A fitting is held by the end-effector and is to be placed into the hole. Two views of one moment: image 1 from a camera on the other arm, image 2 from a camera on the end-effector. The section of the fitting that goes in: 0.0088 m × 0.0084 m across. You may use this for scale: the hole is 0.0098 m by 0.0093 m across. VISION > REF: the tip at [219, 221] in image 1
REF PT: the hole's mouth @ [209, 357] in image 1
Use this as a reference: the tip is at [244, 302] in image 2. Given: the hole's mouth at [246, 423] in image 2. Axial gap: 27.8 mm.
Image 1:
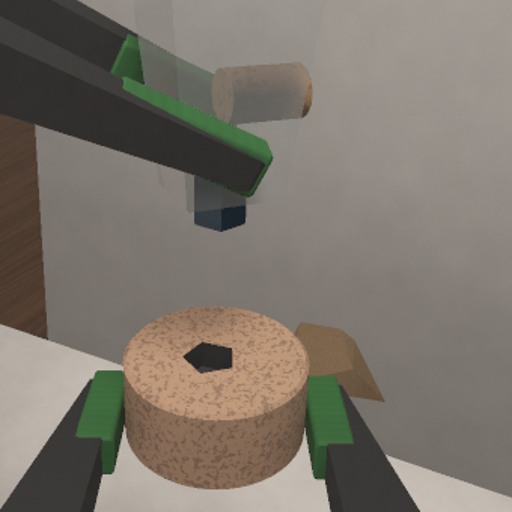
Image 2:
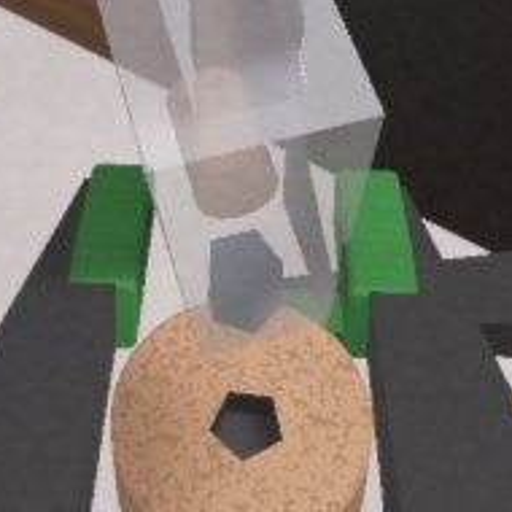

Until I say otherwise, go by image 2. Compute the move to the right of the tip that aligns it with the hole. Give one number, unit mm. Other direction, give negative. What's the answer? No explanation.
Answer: 0.6
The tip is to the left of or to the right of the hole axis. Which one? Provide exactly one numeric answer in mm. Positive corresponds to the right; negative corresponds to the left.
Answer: -0.6
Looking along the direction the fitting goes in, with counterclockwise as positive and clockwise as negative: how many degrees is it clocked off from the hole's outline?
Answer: 23°
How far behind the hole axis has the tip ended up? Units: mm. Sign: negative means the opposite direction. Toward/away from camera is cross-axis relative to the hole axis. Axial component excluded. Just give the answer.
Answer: 1.2
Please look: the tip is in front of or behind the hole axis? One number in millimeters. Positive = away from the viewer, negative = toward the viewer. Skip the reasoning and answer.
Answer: 1.2
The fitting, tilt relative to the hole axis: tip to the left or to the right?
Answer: Right
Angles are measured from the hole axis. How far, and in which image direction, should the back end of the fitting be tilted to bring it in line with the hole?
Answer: 3° to the right
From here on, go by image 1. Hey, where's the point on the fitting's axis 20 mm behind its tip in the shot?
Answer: [221, 108]
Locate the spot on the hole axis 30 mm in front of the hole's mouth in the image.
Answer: [212, 211]
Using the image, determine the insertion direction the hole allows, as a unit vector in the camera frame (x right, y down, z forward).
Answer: [-0.02, 0.91, 0.41]
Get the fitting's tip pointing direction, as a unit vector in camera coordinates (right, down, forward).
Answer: [-0.02, 0.93, 0.37]
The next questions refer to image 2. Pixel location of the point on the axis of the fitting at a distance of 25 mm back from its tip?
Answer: [236, 175]
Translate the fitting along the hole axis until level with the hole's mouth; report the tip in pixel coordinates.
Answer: [242, 414]
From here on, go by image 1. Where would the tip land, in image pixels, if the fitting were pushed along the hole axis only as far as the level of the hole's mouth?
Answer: [216, 355]
